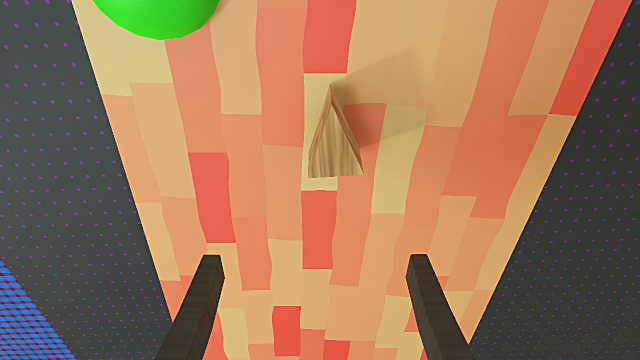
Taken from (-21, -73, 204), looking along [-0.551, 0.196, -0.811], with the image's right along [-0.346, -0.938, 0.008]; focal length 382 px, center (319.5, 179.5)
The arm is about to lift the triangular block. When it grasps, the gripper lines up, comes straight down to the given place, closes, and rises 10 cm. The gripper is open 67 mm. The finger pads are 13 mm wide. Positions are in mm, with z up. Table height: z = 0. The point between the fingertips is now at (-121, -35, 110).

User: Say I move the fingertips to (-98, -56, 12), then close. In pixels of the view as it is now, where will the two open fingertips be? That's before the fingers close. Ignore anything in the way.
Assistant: (274, 86) and (400, 87)

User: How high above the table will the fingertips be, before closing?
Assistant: 12 mm

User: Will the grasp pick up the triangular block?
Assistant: Yes.

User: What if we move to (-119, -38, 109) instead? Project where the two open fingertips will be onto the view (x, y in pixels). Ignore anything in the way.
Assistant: (227, 258) and (413, 258)

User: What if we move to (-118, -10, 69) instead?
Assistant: (188, 206) and (334, 206)

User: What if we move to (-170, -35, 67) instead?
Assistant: (284, 262) and (412, 262)
